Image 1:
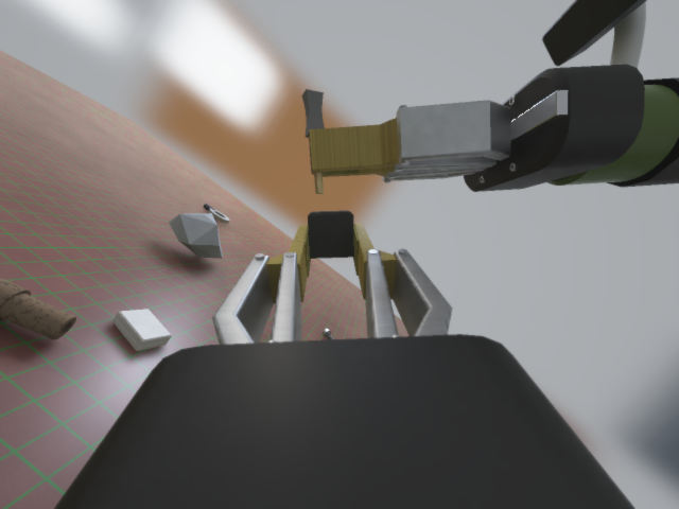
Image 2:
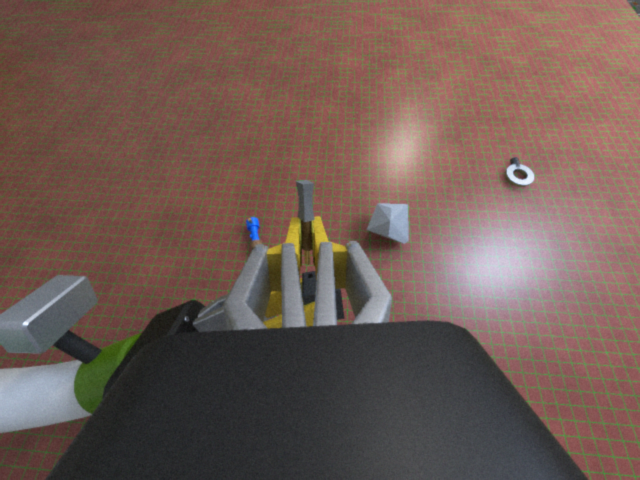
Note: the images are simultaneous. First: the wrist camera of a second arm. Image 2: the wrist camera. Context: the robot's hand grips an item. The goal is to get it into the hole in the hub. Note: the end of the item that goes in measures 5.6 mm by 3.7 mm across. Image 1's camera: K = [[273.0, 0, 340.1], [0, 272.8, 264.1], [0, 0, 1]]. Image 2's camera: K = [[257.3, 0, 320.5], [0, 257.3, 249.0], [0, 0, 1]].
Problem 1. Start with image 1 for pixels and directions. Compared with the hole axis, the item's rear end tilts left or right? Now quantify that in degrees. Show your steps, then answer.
Tip at (319, 193)
50 mm back along its center line: (313, 113)
If it were straight, that would be at (316, 109)
The difference has a component of 2.4 px left
At about 1.6 px/mm, that's 2.4 / 1.6 = 1.5 mm
Its rear end leans asin(1.5 / 50) = 2° that way, so its tip points right
=> 2 degrees left
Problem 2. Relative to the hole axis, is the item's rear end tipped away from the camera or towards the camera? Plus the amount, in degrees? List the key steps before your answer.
Tip at (319, 193)
50 mm back along its center line: (313, 113)
If it were straight, that would be at (316, 109)
The difference has a component of 3.6 px away from the camera
At about 0.52 px/mm, that's 3.6 / 0.52 = 6.9 mm
Its rear end leans asin(6.9 / 50) = 8° that way, so its tip points towards the camera
=> 8 degrees away
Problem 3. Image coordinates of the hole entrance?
(320, 212)
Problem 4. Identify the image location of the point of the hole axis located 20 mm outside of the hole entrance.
(319, 180)
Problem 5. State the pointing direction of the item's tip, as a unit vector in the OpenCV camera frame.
[0.07, 0.99, 0.09]
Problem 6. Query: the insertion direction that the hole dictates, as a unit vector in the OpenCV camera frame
[0.03, 0.97, 0.22]
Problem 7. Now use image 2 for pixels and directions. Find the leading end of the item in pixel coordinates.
(307, 263)
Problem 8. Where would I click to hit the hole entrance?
(310, 275)
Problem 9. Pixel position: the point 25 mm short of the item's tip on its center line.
(306, 233)
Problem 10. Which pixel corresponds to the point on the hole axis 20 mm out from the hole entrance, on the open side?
(305, 254)
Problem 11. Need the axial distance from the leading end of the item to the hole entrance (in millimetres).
12.0
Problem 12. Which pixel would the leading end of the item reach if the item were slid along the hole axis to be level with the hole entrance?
(310, 275)
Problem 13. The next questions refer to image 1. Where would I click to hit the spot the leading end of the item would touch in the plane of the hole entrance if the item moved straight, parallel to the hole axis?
(320, 212)
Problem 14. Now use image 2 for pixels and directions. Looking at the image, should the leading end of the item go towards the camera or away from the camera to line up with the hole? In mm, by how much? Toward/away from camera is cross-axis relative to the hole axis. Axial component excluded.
0.1 mm away
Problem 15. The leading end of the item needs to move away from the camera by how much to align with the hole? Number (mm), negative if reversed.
0.1
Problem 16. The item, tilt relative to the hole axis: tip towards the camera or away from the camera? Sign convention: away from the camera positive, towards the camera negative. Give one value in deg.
-1
